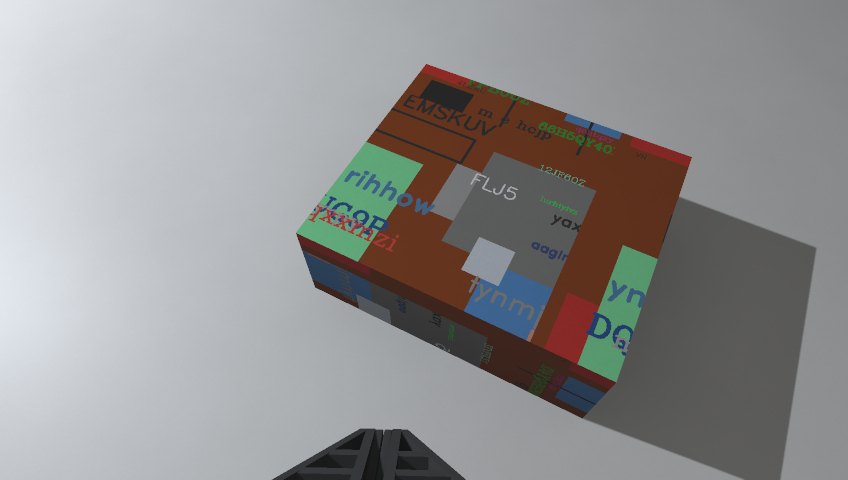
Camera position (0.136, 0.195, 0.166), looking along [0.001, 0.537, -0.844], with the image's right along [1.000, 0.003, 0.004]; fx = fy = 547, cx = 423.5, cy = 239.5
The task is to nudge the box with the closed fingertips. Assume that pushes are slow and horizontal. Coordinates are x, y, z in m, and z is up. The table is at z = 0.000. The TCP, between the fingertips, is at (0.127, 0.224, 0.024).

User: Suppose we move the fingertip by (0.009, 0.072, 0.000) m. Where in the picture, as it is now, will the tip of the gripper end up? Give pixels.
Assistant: (422, 209)

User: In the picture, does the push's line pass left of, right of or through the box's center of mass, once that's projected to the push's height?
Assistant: Left of it

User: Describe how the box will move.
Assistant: It slides, and turns clockwise by about 20° (seen from above).

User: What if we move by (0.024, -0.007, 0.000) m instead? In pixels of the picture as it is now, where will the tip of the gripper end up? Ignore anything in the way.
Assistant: (480, 477)

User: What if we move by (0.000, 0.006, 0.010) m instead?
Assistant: (382, 410)
